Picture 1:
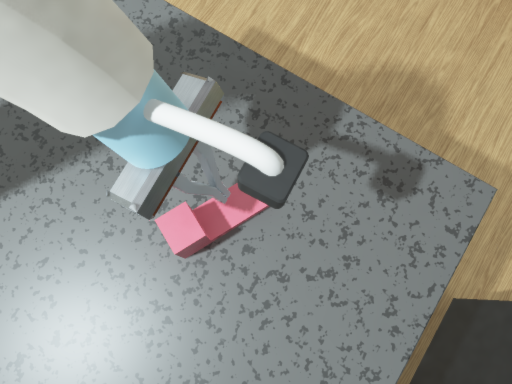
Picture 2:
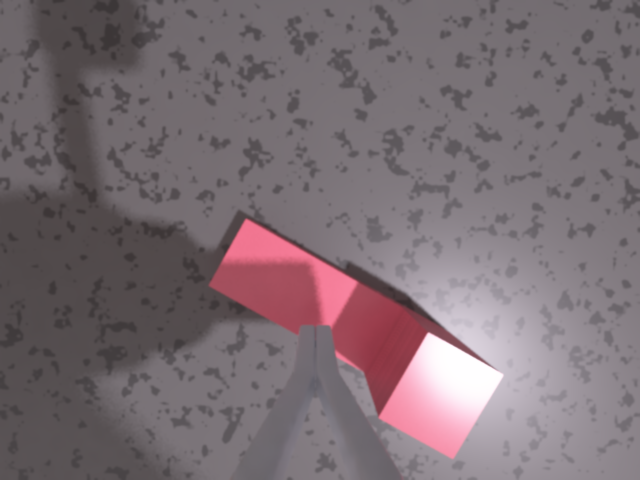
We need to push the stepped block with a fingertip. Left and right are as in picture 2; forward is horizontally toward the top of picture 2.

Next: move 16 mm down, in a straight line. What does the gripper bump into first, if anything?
Nothing
